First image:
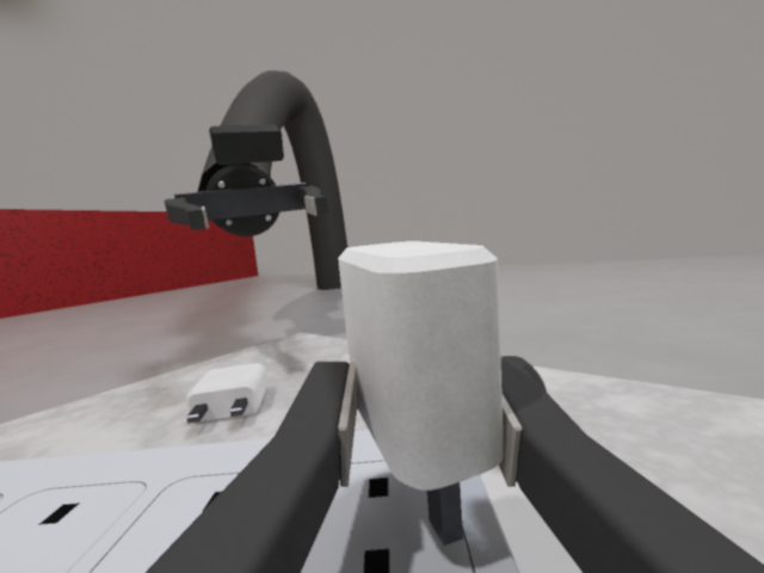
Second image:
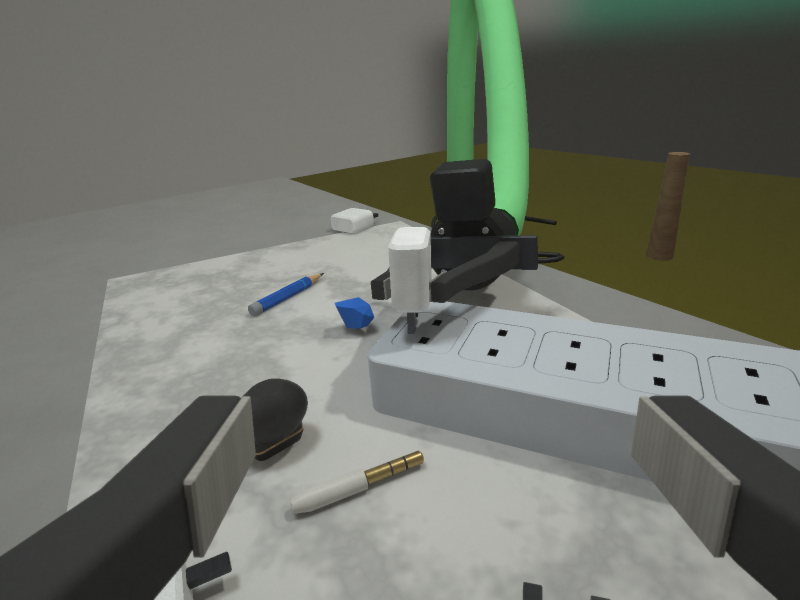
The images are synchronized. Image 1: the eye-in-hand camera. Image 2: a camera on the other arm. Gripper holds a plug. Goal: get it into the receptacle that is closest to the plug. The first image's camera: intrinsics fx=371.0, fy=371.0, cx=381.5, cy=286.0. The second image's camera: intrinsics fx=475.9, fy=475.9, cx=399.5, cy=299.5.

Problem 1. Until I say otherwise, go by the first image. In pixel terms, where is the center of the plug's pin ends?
[422, 493]

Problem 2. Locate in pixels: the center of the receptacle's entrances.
[377, 520]

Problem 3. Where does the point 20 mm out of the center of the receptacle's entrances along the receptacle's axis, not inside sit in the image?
[368, 433]

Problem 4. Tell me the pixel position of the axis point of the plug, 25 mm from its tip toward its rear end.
[414, 385]

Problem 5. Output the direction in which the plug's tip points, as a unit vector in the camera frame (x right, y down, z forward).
[0.09, 0.98, 0.17]

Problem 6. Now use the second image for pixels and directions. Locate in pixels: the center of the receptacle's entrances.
[430, 331]

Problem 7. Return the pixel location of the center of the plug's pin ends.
[413, 323]

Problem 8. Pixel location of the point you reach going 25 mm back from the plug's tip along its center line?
[412, 284]

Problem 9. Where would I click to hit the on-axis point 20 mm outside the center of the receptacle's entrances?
[429, 300]

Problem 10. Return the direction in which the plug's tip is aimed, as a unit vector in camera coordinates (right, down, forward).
[0.05, 0.92, 0.39]

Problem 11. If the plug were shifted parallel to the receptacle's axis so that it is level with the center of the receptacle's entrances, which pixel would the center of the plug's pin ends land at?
[413, 329]

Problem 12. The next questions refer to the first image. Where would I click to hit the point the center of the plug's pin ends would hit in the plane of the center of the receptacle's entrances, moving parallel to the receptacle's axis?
[423, 511]

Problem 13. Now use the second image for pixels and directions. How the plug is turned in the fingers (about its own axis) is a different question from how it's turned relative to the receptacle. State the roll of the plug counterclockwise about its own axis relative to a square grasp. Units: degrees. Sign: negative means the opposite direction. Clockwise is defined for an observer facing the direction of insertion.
+18

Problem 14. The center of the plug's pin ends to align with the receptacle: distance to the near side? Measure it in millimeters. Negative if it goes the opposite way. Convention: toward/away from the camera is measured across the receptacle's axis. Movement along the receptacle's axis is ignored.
+2.4

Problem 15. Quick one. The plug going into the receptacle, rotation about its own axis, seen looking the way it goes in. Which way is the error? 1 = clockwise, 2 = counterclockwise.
2

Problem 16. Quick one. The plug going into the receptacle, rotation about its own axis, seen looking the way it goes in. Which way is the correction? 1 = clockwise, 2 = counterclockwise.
1

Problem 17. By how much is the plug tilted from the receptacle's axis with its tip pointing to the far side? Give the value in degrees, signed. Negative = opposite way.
-3

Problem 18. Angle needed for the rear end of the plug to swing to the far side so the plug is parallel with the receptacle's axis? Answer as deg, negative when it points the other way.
-3

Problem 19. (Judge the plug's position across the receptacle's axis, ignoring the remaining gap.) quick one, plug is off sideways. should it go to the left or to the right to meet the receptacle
to the right

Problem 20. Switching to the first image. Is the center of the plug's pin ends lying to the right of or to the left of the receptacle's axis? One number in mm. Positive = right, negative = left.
+10.2

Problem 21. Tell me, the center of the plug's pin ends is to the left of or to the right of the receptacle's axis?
right
